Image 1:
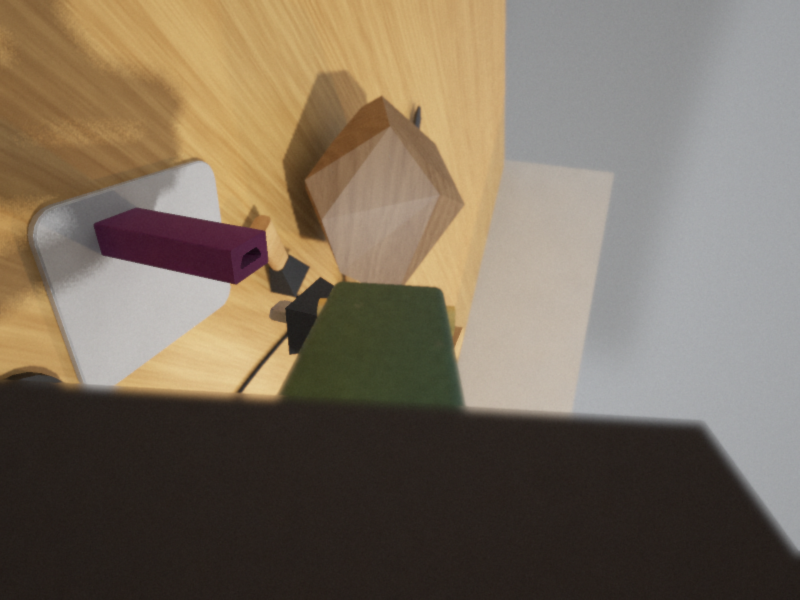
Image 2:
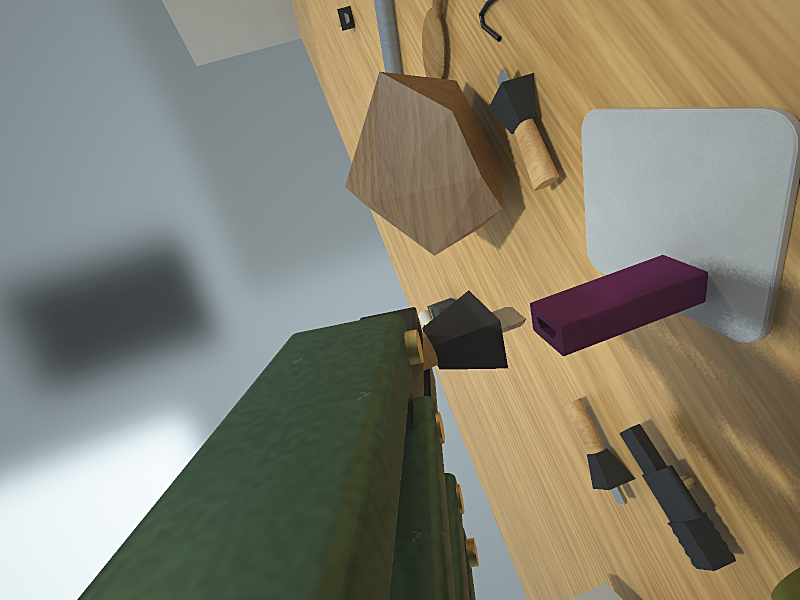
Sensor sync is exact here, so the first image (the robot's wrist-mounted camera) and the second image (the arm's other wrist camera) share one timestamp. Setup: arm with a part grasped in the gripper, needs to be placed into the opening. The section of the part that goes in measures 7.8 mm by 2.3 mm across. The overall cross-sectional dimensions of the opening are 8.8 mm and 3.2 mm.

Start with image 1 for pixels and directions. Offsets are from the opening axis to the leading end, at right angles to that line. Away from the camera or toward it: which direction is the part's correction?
Toward the camera.

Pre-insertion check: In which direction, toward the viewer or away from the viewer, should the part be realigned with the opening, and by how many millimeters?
Toward the viewer, 1.1 mm

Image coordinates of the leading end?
(275, 307)

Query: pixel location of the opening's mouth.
(250, 256)

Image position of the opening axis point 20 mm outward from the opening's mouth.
(324, 271)

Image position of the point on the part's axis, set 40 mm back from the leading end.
(434, 343)

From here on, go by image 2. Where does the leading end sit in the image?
(519, 315)

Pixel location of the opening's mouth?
(546, 328)

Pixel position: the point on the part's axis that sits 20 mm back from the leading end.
(439, 345)

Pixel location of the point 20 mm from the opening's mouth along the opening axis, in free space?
(474, 355)

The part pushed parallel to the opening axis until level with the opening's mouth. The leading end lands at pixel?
(553, 303)

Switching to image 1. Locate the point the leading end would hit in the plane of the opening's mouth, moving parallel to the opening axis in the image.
(243, 300)
